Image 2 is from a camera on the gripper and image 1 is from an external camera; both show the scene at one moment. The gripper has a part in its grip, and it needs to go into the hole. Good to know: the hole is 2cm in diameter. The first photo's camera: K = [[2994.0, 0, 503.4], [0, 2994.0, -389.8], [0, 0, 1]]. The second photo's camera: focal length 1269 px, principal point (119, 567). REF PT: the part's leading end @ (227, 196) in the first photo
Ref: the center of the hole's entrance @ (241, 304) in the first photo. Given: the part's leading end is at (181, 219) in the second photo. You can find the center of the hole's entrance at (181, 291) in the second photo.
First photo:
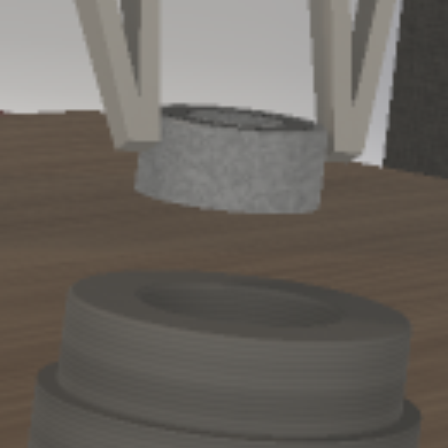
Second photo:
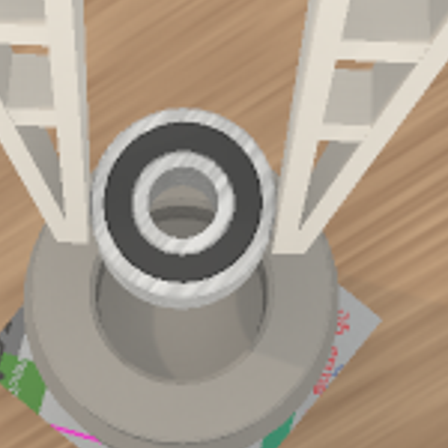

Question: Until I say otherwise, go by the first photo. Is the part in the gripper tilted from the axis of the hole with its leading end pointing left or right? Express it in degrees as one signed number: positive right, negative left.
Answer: 0.0
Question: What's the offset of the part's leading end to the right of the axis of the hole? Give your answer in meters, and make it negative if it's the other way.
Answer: -0.0027
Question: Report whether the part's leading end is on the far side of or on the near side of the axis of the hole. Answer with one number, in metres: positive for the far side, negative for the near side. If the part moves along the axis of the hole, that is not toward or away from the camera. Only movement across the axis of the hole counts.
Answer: +0.0055
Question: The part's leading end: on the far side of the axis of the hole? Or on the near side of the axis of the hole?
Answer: far side
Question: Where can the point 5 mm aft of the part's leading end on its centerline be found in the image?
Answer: (233, 147)
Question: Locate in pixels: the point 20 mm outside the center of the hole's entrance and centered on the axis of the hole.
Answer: (265, 104)
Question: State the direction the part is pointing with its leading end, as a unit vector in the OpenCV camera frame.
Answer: [-0.12, 0.99, -0.06]
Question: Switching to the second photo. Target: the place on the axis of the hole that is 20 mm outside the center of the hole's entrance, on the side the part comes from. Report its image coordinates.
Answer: (184, 259)
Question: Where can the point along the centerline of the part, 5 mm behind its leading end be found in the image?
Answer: (182, 209)
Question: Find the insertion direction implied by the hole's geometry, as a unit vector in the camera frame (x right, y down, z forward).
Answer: [0.04, -0.06, 1.00]
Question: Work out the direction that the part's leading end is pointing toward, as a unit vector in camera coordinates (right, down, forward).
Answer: [0.04, -0.06, 1.00]
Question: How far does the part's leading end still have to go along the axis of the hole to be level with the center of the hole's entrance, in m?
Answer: 0.0097 m
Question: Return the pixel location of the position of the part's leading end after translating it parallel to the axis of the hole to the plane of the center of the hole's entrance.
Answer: (180, 237)
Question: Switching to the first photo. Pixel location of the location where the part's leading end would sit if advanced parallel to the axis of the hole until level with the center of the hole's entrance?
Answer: (215, 291)
